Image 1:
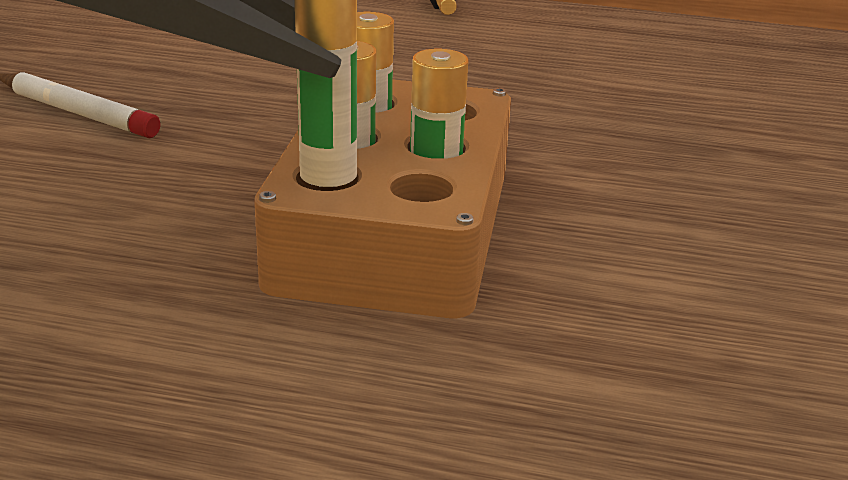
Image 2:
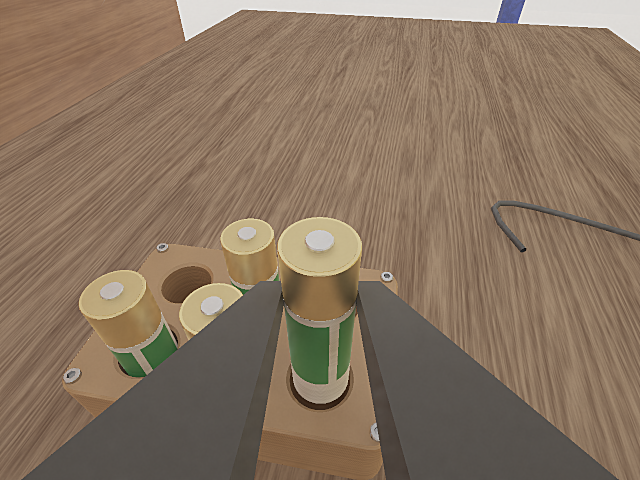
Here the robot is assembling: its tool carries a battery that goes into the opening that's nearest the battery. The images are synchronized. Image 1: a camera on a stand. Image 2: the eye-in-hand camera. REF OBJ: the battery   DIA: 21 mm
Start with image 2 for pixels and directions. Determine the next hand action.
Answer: It's lined up and straight, so push it straight in.
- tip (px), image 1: (328, 174)
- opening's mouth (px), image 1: (327, 174)
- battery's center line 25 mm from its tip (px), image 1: (327, 111)
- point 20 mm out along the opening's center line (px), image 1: (326, 125)
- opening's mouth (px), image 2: (319, 377)
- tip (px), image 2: (320, 376)
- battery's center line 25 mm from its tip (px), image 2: (320, 340)
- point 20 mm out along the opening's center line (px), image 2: (319, 349)
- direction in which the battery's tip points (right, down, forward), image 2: [0.01, 0.73, 0.69]
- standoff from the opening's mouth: 0.2 mm
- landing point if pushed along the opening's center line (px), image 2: (320, 376)
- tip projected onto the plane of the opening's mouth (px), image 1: (328, 175)
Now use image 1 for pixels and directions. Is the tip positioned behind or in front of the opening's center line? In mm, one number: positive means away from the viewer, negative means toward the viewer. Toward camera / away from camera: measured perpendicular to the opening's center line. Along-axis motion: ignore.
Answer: -0.3
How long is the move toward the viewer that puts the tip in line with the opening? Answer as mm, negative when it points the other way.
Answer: -0.3
